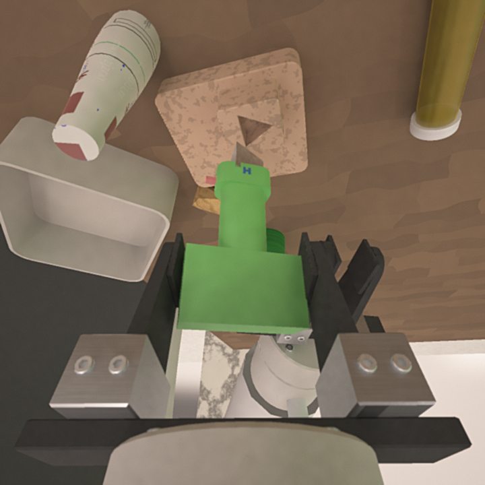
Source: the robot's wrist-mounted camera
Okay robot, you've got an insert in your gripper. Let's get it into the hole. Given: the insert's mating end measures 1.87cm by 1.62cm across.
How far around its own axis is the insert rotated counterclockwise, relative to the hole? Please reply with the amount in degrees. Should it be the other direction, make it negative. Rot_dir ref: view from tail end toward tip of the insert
-28
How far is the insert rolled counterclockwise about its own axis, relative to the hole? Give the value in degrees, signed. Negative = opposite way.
-28
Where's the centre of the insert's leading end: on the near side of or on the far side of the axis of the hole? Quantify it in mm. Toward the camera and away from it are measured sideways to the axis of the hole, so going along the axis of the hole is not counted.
Far side, 2.9 mm
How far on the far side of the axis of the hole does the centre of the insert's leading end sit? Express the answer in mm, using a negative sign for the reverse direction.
2.9
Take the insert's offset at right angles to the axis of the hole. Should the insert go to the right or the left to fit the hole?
It should go to the right.
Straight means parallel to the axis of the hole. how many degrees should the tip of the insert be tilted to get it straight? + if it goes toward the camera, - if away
-7°
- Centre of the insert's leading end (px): [242, 156]
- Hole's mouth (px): [252, 130]
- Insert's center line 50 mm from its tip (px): [242, 245]
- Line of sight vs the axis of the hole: 34°
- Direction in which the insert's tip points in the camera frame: [0.00, -0.89, 0.45]
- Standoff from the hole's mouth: 17.7 mm
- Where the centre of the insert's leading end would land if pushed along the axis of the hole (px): [243, 134]
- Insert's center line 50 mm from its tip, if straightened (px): [239, 237]
